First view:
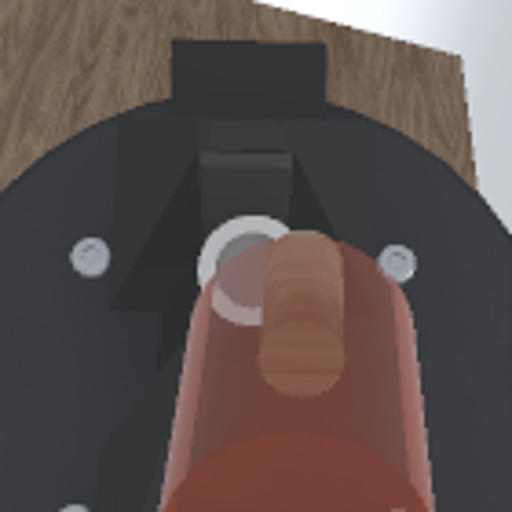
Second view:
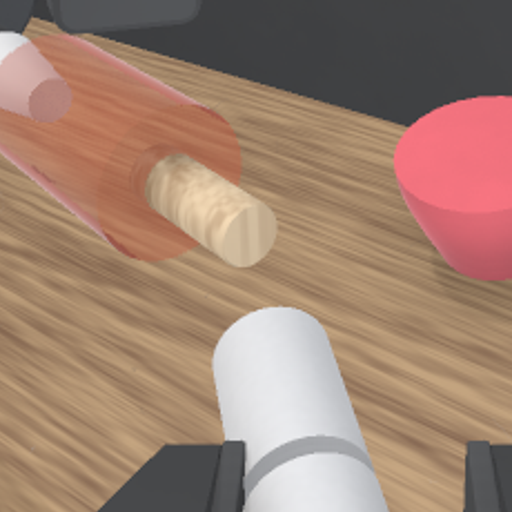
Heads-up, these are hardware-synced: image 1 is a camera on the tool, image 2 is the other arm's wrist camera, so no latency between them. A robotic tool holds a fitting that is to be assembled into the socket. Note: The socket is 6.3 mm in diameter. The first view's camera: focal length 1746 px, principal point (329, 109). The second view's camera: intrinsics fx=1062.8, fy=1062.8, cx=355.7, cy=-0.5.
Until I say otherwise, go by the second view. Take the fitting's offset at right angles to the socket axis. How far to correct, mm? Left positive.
0.9 mm
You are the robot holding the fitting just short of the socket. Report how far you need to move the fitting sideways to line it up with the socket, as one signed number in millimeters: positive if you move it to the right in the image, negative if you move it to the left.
-0.9 mm
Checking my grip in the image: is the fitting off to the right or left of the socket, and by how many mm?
Right, 0.9 mm
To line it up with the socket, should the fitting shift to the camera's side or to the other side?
the other side
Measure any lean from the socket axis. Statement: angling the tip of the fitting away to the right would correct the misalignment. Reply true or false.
false
